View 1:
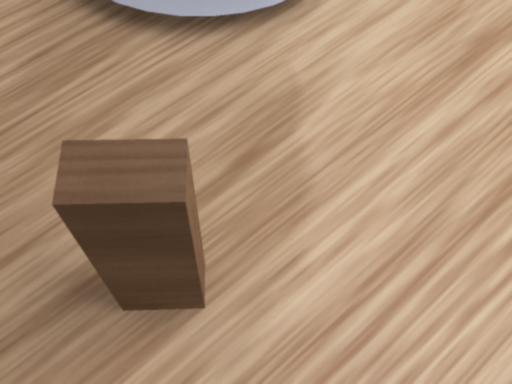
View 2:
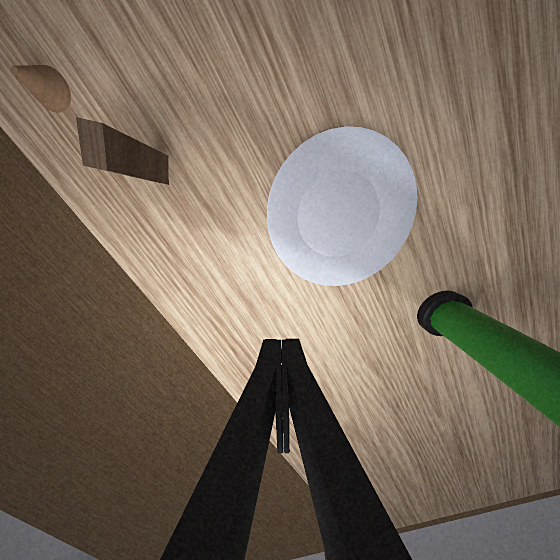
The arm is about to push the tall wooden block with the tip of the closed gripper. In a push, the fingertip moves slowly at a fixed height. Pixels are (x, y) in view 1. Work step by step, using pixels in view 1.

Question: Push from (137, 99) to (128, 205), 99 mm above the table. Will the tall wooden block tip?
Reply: Center of mass: (148, 242)
The push is 99 mm up, and the edge of the base is 12 mm past the center of mass.
Tipping takes table friction over about 0.1, and most tables have more.
Answer: Yes.
